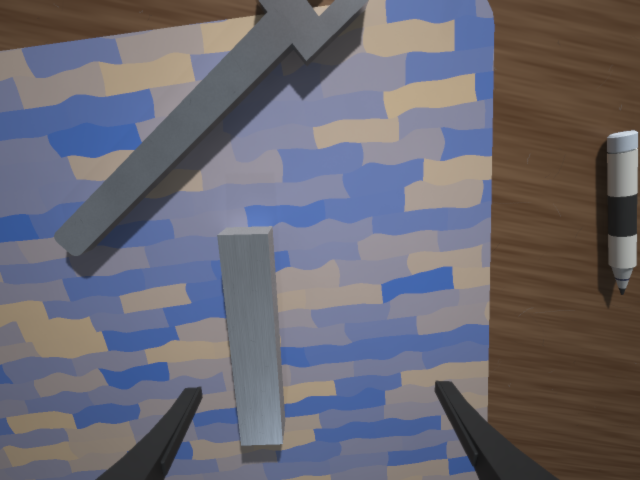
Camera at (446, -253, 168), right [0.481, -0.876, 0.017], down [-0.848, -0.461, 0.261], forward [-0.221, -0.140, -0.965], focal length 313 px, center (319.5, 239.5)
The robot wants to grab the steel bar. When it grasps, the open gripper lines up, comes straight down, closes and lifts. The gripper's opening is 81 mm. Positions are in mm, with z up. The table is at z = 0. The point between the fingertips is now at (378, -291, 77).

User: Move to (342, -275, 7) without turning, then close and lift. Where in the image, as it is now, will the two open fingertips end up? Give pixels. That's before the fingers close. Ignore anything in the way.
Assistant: (193, 338) and (332, 335)

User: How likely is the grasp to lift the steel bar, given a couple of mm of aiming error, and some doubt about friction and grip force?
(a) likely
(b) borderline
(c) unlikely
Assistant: a

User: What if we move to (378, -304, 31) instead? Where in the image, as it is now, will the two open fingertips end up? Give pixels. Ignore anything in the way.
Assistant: (258, 333) and (421, 329)

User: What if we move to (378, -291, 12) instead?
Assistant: (243, 305) and (391, 302)

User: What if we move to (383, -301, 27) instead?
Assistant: (258, 319) and (418, 315)

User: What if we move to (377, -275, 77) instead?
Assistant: (157, 372) and (395, 366)

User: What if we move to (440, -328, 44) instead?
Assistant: (369, 260) and (559, 256)
